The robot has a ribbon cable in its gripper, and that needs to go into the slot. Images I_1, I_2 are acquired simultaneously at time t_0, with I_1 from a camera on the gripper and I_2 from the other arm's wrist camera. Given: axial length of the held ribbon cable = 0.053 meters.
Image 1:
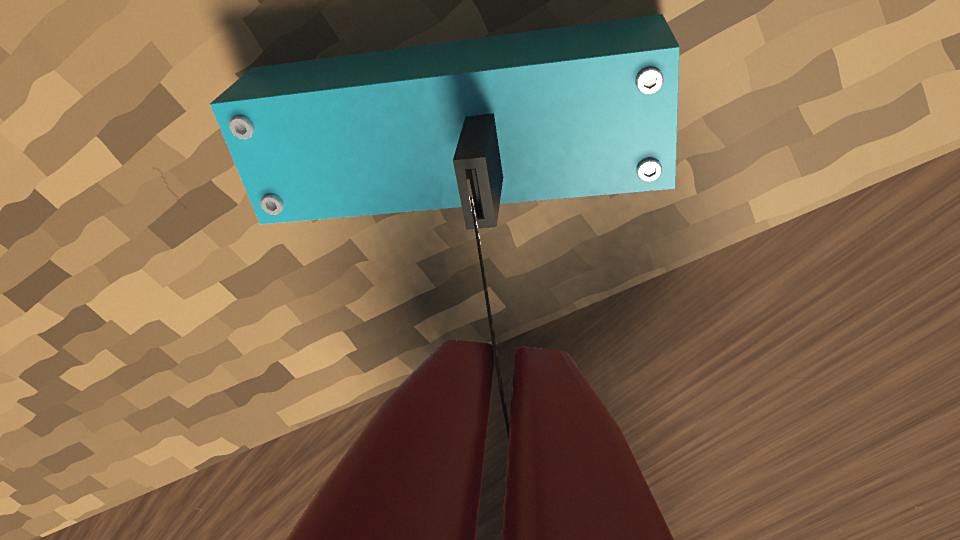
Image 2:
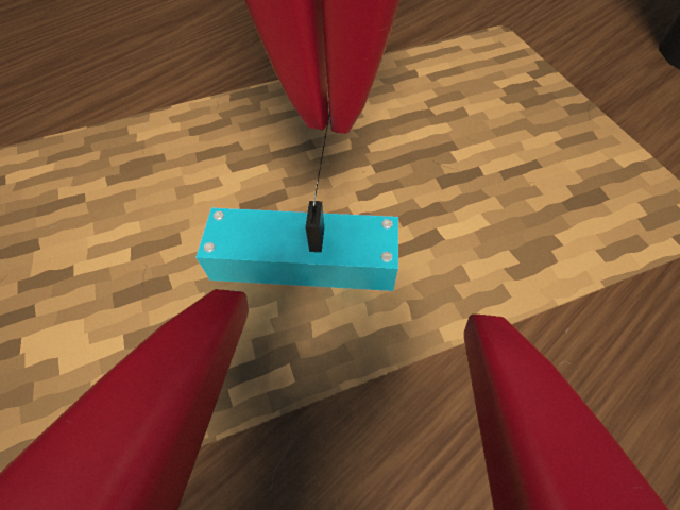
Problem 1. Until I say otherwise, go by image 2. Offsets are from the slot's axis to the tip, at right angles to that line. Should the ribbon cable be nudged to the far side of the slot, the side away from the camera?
No
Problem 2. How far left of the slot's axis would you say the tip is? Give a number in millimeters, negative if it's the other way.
-1
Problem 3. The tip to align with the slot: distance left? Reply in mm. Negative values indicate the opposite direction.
1
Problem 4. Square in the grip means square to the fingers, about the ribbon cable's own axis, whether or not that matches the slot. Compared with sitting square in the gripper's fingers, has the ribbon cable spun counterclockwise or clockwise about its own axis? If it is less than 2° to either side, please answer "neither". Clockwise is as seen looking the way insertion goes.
counterclockwise
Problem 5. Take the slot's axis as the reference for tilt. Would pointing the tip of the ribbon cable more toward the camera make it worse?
No
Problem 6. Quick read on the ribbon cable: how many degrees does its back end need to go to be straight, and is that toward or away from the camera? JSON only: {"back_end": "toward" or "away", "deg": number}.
{"back_end": "away", "deg": 2}
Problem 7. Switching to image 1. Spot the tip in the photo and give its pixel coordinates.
x=470, y=192
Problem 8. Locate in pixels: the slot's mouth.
x=475, y=194
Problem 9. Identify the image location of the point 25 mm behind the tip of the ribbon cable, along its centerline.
x=483, y=273
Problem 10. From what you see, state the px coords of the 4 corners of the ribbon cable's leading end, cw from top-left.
x=465, y=169, x=467, y=168, x=476, y=214, x=473, y=215
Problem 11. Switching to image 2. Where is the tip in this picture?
x=314, y=203
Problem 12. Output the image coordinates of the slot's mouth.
x=314, y=213
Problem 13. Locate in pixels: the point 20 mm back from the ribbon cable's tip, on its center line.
x=319, y=171
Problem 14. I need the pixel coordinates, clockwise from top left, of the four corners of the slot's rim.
x=313, y=204, x=316, y=205, x=314, y=223, x=311, y=222
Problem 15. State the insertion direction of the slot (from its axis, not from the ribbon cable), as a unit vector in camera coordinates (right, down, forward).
[0.02, 0.53, 0.85]
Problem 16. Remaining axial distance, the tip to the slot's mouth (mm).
4 mm
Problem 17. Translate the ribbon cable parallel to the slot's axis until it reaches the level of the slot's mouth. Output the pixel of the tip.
x=314, y=208
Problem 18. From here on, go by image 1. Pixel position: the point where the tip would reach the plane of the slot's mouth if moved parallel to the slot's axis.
x=473, y=181
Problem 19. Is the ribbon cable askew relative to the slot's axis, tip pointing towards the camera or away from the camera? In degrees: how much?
4° away
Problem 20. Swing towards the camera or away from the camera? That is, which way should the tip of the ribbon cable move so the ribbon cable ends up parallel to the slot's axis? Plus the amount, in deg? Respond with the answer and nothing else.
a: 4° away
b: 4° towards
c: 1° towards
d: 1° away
b
